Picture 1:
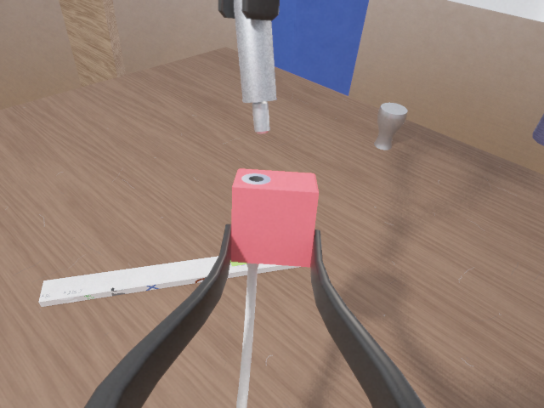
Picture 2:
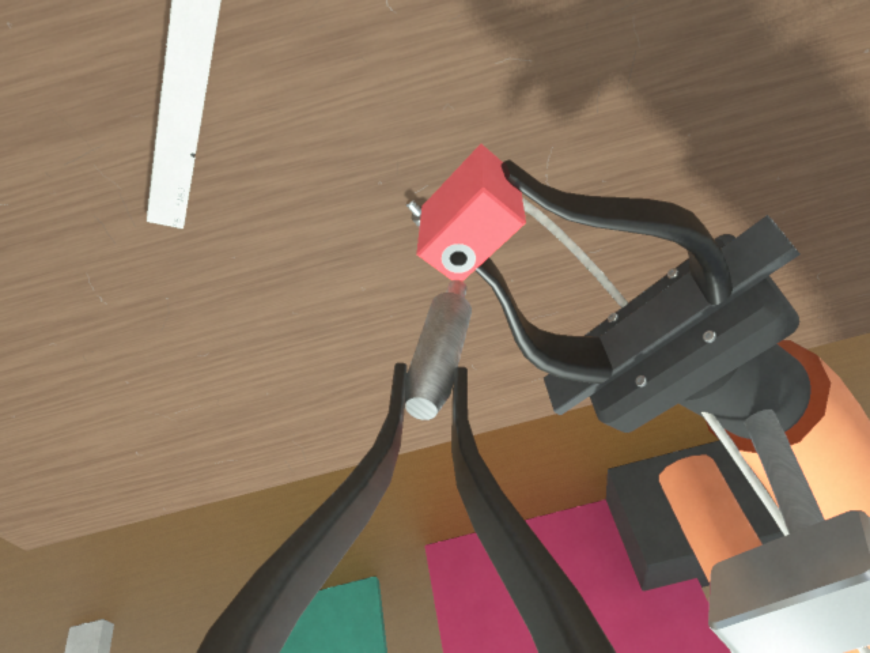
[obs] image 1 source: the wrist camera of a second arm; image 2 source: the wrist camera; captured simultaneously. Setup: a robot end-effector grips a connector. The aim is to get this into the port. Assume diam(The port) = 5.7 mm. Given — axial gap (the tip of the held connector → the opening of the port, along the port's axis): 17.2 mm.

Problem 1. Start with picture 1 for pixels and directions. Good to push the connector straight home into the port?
Not yet. Swing the connector's tail end 7 degrees right and 7 degrees towards the camera, pivoting on its tip. Shift the connector 1.5 mm left and 1.1 mm towards the camera. Then slide it straight in.
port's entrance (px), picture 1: (256, 178)
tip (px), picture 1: (262, 132)
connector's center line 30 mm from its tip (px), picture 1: (254, 41)
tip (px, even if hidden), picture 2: (458, 285)
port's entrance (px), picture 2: (458, 258)
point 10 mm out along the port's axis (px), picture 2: (458, 276)
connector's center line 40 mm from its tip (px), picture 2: (429, 382)
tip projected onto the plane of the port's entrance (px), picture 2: (458, 253)
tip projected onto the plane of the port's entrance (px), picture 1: (260, 178)
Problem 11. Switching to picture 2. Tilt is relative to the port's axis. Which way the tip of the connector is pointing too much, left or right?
It points too much to the right.
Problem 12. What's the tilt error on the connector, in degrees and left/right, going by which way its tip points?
10° right
